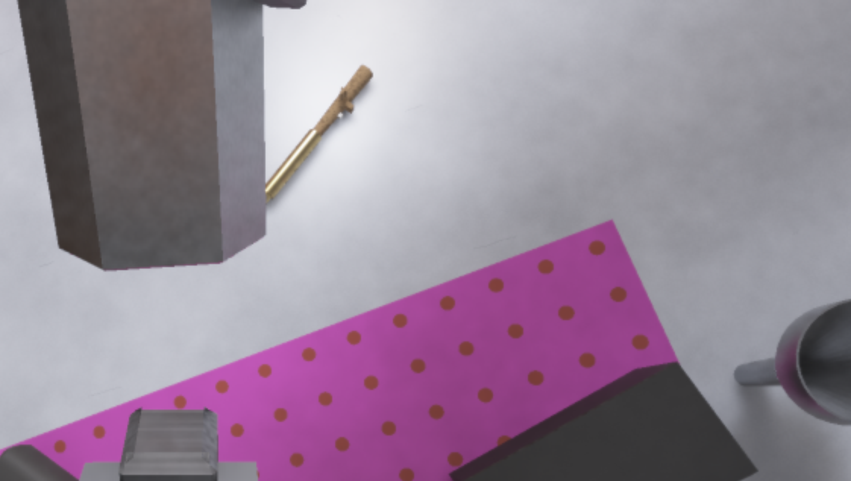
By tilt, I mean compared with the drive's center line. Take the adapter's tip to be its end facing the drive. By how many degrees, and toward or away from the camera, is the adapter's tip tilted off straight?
9 degrees, toward the camera.
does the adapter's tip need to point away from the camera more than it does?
yes
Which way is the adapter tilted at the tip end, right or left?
Right
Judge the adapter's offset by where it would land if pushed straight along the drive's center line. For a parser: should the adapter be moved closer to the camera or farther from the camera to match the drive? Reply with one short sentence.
It should be moved closer to the camera.
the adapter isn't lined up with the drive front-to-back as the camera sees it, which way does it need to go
forward, toward the camera
